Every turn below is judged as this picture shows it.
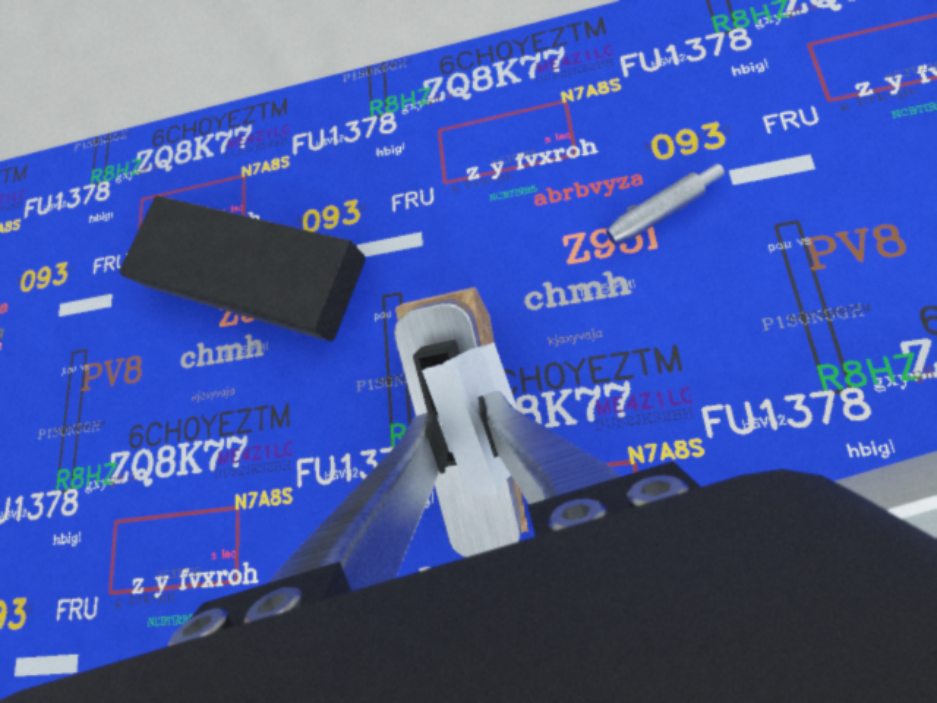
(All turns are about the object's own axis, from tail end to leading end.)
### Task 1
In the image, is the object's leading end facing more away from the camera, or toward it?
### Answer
away

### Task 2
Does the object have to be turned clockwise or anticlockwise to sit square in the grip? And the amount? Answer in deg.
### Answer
clockwise, 2°
